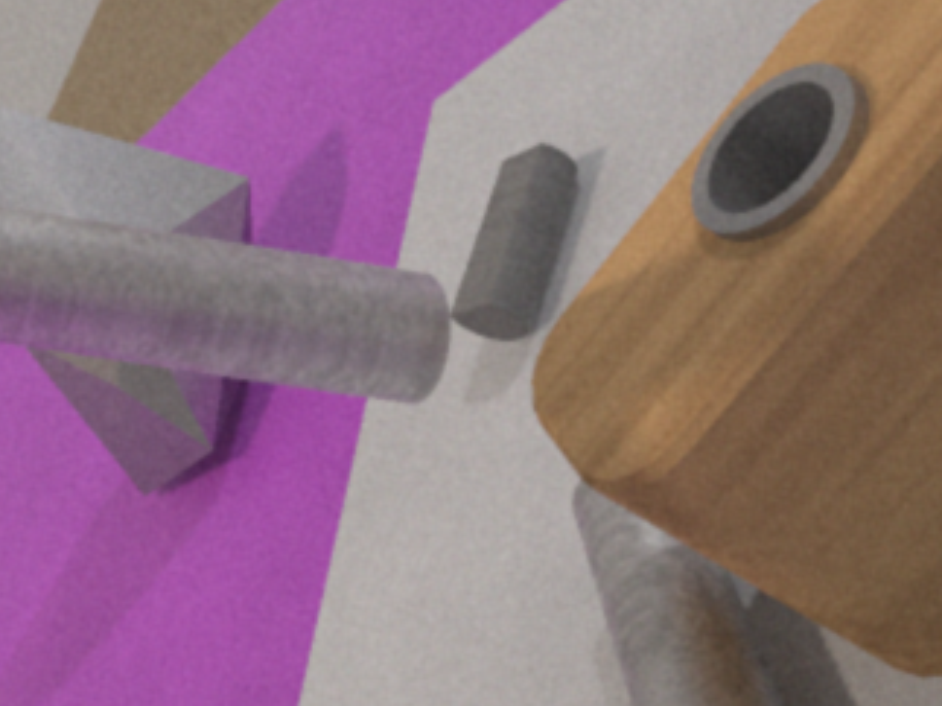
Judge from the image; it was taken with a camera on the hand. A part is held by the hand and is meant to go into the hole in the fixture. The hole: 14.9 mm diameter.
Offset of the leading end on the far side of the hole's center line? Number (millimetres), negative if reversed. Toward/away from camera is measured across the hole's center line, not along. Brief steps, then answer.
Leading end at (417, 338), hole at (767, 147)
Gap along the axis ≈ 12.9 mm
Pushed straight in, it lands at (516, 397)
Its miss has a component of 57.3 px farther from the camera
Scale that way ≈ 5.31 px/mm
Offset = 57.3 / 5.31 = 10.8 mm
Answer: 10.8

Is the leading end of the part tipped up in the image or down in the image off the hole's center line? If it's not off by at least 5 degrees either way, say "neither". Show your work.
Leading end at (417, 338)
30 mm back along its center line: (150, 297)
If it were straight, that would be at (182, 198)
The difference has a component of 96.7 px down in the image
At about 9.26 px/mm, that's 96.7 / 9.26 = 10.4 mm
Its back end leans asin(10.4 / 30) = 20° that way, so its leading end points up in the image
Answer: up

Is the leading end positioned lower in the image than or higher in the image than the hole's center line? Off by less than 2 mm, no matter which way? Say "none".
lower

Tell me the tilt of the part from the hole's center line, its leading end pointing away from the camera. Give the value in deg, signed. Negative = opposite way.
7

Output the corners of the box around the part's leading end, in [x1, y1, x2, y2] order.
[386, 273, 450, 403]

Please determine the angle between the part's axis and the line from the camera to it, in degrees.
63 degrees

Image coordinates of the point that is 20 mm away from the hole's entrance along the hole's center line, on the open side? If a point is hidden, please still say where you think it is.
(596, 42)

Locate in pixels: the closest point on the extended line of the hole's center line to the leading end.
(657, 80)
